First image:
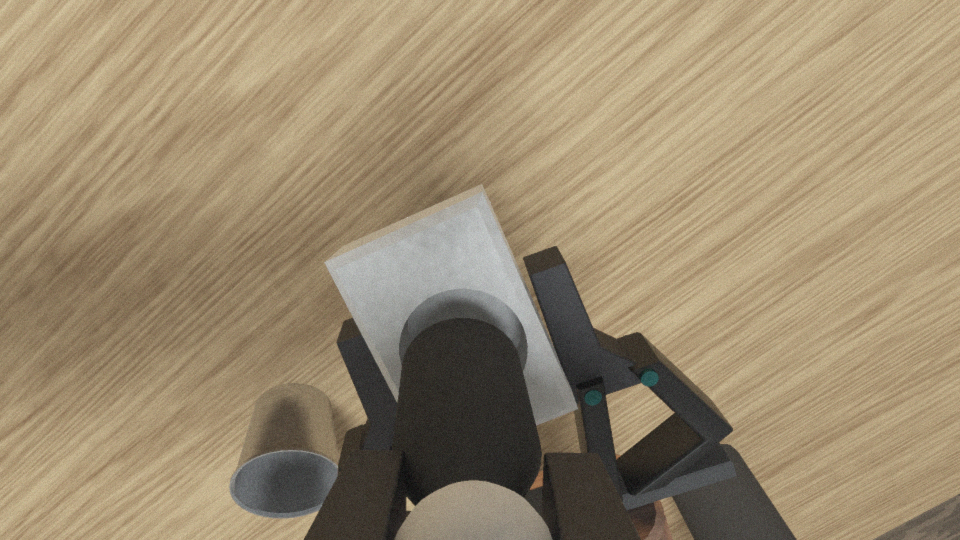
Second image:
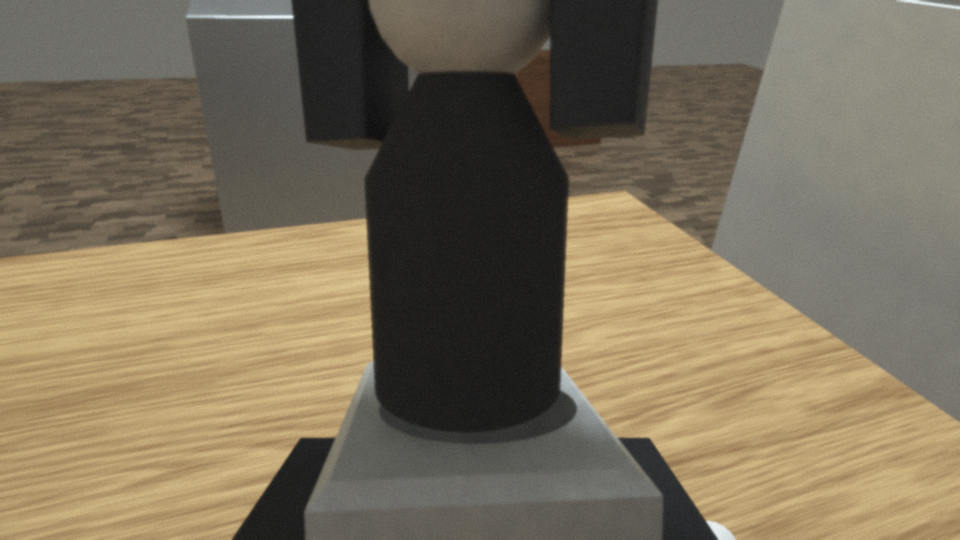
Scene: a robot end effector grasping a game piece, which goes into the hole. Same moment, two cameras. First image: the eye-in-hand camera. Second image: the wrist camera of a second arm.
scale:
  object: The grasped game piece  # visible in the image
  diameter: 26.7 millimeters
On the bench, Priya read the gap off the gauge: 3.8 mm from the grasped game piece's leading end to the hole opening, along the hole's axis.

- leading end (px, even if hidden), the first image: (461, 370)
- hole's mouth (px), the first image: (463, 350)
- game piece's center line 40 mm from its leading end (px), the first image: (469, 500)
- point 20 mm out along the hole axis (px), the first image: (460, 388)
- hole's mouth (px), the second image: (477, 404)
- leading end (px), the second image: (467, 385)
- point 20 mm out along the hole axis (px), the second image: (476, 272)
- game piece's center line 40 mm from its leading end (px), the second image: (466, 99)
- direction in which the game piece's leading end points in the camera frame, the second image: [0.00, 0.97, 0.26]
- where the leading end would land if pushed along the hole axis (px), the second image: (468, 410)
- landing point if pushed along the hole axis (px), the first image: (461, 363)
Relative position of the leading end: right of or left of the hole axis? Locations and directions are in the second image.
left
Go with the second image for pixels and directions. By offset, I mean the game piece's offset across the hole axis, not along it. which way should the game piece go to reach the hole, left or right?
right
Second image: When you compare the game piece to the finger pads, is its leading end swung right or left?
left
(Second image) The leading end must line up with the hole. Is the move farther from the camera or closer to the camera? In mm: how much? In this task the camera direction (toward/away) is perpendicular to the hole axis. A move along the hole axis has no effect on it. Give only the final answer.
farther, 2.9 mm
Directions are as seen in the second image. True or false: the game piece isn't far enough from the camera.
True
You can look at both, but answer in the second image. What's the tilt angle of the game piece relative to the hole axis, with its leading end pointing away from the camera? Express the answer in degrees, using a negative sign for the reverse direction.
8.7
